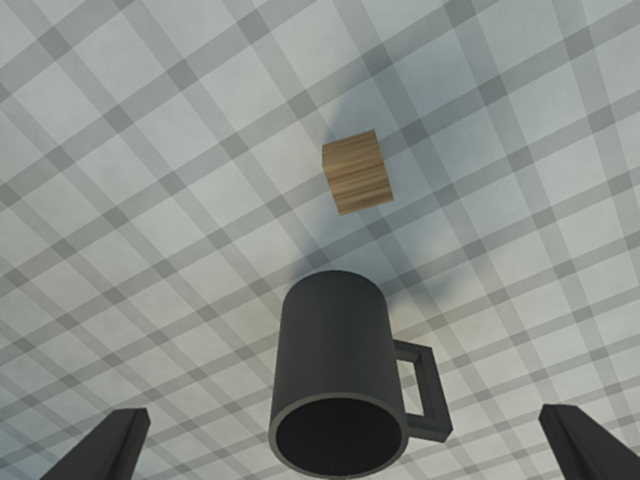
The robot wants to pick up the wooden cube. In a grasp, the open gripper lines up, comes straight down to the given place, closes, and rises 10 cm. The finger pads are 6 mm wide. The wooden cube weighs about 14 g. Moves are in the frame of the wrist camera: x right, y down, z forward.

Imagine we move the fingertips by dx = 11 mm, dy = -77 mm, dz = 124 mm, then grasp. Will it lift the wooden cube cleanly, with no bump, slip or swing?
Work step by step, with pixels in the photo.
Open fingertips: (258, 173) and (449, 170)
Their height above the table: 16 mm
Way in: clear.
The fingers overlap it by 12 mm from their tips.
Width at the pads: 31 mm
Once gripped, the pads press on it about 15° from head-on.
Weight: about 14 g
Center of mass: (357, 172), 1 mm horizontally from the middle of where it's gripped
The pads can hold that.
Answer: Yes.

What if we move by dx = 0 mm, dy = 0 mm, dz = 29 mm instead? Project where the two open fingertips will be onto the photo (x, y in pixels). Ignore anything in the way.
(182, 379) and (496, 376)

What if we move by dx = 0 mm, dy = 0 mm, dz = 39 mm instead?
(191, 372) and (484, 369)

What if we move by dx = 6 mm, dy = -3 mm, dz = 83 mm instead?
(233, 336) and (463, 333)

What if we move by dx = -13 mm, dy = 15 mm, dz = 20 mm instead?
(129, 440) and (462, 438)
